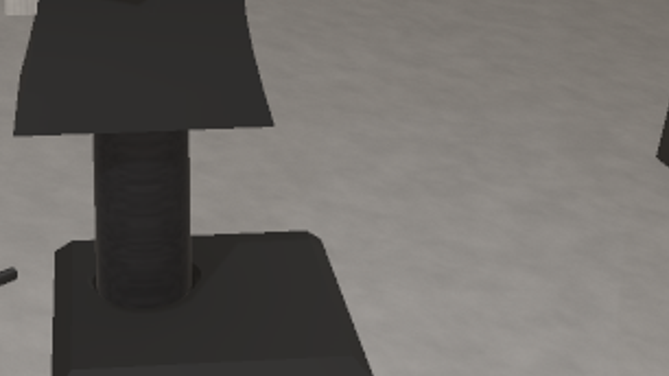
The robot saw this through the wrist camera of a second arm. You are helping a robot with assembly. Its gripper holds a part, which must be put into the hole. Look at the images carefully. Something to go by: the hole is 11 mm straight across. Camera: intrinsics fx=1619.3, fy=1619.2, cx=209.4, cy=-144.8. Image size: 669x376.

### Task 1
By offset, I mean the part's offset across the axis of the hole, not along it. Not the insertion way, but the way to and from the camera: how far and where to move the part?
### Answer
5 mm farther from the camera
